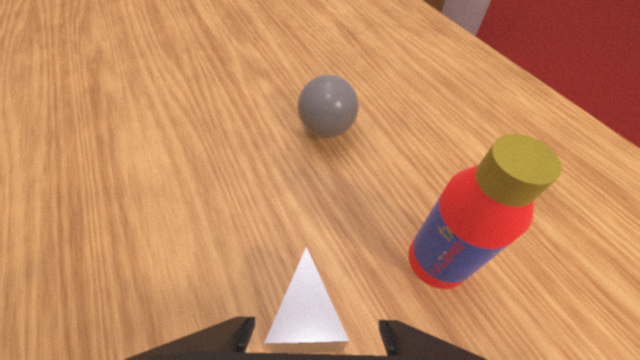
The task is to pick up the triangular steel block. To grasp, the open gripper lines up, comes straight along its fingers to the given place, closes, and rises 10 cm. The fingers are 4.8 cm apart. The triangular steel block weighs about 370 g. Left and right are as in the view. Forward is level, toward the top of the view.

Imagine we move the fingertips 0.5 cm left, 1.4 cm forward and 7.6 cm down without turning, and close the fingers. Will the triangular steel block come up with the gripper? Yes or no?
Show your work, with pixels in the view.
Open fingertips: (269, 323) and (347, 324)
Their height above the table: 1.2 cm
Way in: clear.
The fingers overlap it by 2.6 cm from their tips.
Width at the pads: 4.1 cm
Once gripped, the pads press on it about 25° from head-on.
Weight: about 370 g
Center of mass: (307, 315)
The pads can hold that.
Answer: Yes

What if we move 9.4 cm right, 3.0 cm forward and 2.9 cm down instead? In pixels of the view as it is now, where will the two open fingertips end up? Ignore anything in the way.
(449, 271) and (540, 273)

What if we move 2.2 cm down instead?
(263, 331) and (370, 333)

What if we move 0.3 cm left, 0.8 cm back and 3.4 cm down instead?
(259, 355) and (362, 358)

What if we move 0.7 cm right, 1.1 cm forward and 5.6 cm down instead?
(285, 321) and (371, 323)
